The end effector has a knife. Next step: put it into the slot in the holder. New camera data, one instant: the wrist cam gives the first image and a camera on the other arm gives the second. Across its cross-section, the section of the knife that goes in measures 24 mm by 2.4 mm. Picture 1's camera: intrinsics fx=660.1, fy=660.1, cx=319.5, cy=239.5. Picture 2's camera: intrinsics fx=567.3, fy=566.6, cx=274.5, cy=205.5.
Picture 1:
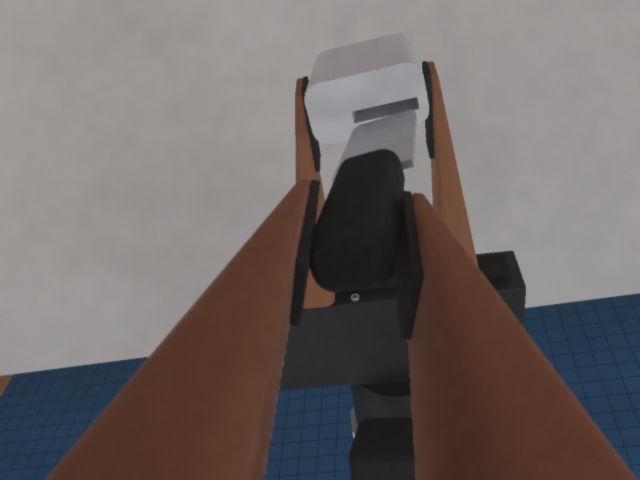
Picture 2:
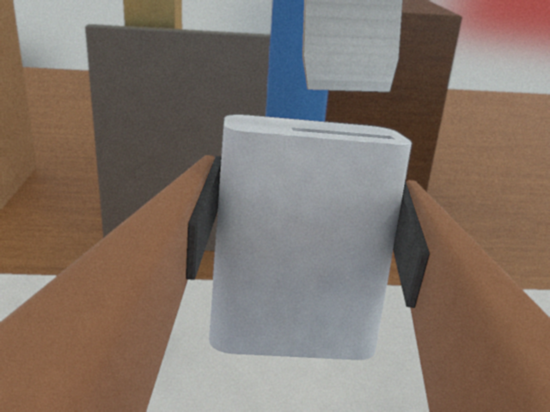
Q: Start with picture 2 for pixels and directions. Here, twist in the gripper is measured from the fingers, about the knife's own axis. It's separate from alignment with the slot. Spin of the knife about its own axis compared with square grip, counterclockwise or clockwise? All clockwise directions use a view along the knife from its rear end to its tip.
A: counterclockwise
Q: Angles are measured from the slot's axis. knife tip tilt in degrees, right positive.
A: 5
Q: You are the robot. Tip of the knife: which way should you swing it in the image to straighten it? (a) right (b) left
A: b
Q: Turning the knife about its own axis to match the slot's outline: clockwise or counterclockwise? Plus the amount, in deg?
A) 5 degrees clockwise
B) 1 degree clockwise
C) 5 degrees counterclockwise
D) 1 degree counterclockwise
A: A
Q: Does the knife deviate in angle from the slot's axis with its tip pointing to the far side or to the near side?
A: near side
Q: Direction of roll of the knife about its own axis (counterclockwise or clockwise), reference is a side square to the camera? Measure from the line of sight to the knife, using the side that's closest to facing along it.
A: counterclockwise
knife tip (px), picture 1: (385, 118)
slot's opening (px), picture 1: (385, 110)
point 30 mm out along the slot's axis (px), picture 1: (387, 135)
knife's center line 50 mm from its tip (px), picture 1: (376, 154)
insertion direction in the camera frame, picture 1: [0.06, -0.47, 0.88]
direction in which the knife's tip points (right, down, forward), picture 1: [0.15, -0.39, 0.91]
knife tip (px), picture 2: (348, 90)
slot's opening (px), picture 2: (343, 133)
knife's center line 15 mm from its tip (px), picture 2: (352, 28)
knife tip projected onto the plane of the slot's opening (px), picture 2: (343, 133)
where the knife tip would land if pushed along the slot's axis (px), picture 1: (385, 110)
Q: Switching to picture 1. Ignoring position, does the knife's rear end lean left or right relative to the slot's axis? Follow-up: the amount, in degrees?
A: left, 4 degrees
